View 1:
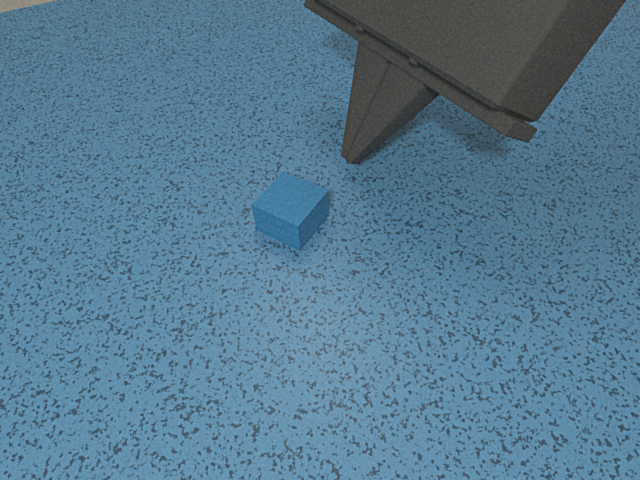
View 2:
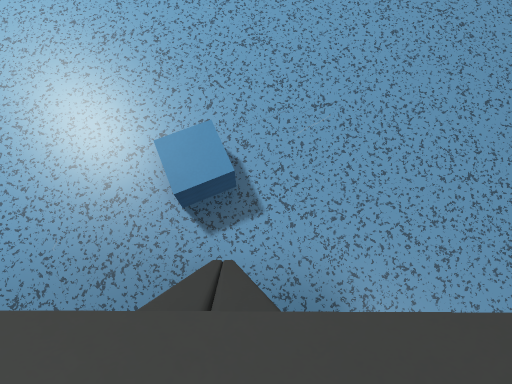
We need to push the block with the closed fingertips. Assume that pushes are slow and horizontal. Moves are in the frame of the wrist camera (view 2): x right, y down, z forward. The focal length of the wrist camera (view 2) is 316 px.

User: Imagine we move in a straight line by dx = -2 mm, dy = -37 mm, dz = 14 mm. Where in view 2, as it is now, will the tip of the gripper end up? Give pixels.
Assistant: (222, 168)

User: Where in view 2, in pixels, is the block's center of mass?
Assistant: (196, 164)

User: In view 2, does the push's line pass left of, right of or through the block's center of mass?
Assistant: Right of it

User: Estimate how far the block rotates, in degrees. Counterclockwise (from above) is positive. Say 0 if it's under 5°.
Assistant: 25

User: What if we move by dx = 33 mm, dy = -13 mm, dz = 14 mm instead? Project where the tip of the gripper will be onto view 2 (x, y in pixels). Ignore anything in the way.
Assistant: (307, 227)
